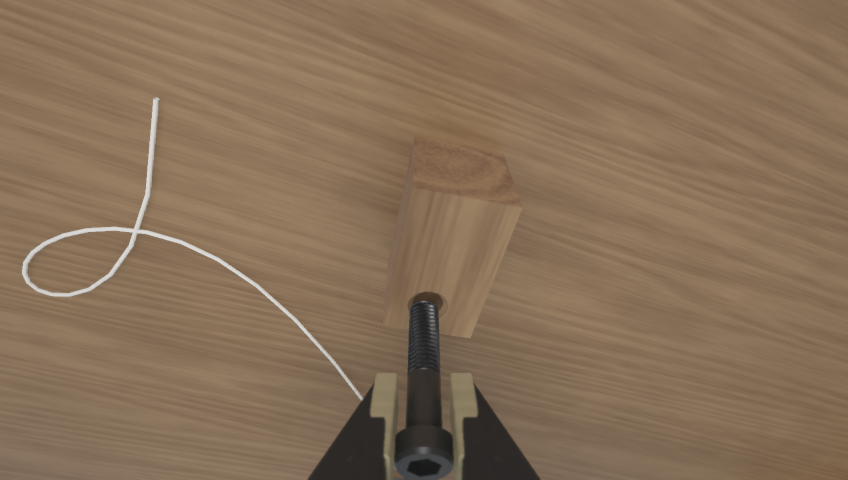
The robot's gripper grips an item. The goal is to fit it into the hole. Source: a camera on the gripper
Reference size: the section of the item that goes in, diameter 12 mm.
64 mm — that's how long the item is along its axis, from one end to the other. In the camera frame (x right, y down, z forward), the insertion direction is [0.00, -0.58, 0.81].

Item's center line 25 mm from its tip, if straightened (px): x=424, y=359
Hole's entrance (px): x=427, y=306
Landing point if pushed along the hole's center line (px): x=424, y=308
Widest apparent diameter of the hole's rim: 31 px
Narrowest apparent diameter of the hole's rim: 22 px
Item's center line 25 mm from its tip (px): x=424, y=359
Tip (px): x=424, y=310
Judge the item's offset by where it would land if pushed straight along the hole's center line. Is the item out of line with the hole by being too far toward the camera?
No
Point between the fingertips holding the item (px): x=423, y=393
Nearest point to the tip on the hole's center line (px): x=427, y=308
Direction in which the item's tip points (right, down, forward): [0.00, -0.59, 0.81]
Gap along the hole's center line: 1 mm
